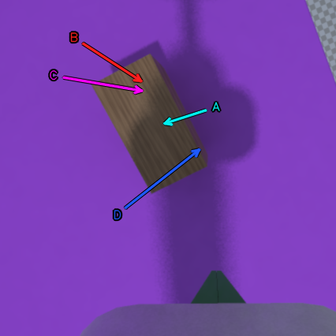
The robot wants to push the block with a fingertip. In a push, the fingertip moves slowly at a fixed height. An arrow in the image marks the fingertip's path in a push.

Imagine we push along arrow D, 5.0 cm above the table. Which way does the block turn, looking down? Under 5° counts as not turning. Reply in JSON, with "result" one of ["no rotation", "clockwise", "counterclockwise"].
{"result": "counterclockwise"}
